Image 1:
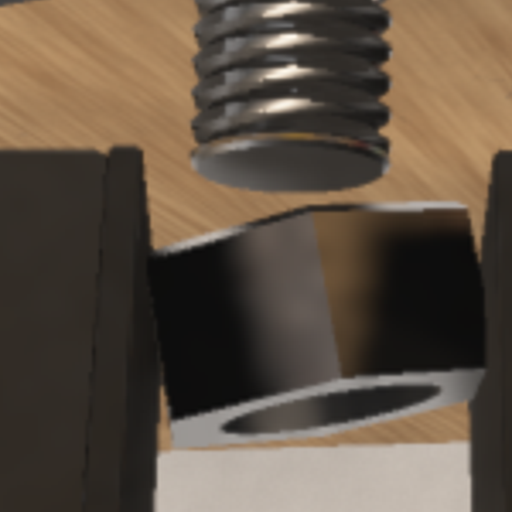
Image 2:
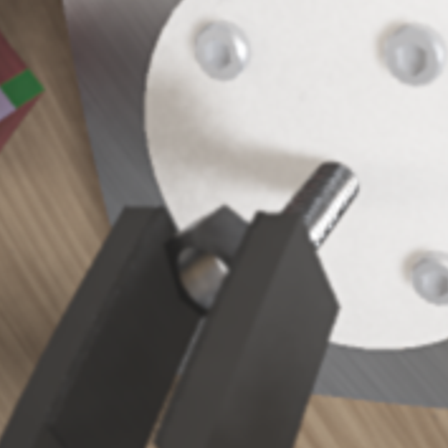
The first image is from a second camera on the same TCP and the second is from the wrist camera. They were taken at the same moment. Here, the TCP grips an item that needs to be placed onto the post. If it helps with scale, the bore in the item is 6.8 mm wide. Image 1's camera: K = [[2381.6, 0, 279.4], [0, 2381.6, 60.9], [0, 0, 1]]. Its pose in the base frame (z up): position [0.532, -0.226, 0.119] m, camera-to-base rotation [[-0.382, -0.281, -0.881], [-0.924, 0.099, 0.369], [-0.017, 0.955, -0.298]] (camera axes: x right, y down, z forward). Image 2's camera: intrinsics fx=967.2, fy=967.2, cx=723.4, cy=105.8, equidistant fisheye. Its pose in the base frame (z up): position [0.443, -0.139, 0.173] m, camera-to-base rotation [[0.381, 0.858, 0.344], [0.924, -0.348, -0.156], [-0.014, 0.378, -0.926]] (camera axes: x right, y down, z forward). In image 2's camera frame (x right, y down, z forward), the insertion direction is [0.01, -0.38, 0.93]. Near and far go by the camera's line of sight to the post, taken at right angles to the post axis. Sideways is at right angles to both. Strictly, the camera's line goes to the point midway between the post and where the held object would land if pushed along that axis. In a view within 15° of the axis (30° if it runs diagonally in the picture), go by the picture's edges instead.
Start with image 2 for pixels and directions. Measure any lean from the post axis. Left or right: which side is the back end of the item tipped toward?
Left

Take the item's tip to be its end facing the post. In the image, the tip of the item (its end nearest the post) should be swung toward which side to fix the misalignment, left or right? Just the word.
left

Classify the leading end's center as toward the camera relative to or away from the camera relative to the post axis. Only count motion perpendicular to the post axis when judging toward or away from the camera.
Toward

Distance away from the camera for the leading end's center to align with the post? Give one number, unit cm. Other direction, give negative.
0.27
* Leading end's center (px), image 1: (301, 244)
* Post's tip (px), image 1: (290, 170)
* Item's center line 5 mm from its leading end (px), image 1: (330, 406)
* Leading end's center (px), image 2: (238, 253)
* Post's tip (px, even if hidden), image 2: (256, 285)
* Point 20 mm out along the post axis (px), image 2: (162, 413)
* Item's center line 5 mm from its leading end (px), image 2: (206, 279)
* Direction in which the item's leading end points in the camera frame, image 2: [0.20, -0.36, 0.91]
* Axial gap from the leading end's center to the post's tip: 0.12 cm
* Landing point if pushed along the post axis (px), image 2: (243, 247)
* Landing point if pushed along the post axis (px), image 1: (302, 206)
